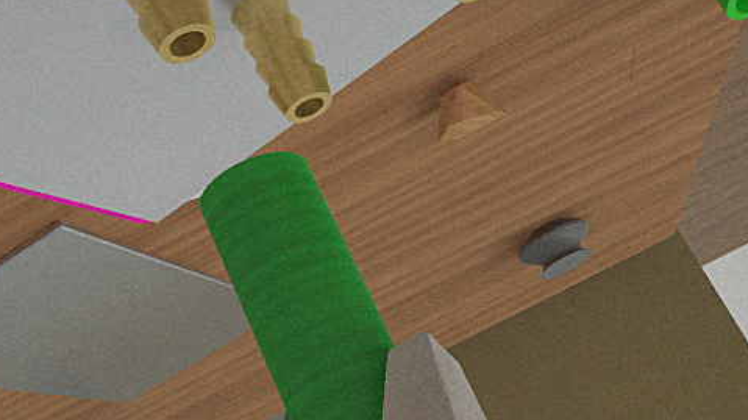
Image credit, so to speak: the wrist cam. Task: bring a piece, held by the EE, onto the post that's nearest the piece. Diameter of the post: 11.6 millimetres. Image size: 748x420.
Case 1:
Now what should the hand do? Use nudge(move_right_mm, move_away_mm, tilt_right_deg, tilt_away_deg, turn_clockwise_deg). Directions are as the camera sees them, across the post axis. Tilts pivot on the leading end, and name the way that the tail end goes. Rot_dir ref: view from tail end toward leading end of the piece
nudge(-0.1, -0.1, 0, 0, 0)
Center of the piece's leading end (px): [253, 184]
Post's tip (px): [187, 44]
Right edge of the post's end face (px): [215, 31]
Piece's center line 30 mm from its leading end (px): [338, 372]
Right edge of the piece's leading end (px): [306, 160]
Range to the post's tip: 16.2 cm
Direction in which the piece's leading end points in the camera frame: [-0.41, -0.85, 0.34]
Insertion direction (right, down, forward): [-0.41, -0.85, 0.34]
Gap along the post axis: 26 mm
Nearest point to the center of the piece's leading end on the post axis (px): [252, 184]
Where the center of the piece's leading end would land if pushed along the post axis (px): [188, 44]
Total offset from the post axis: 0 mm
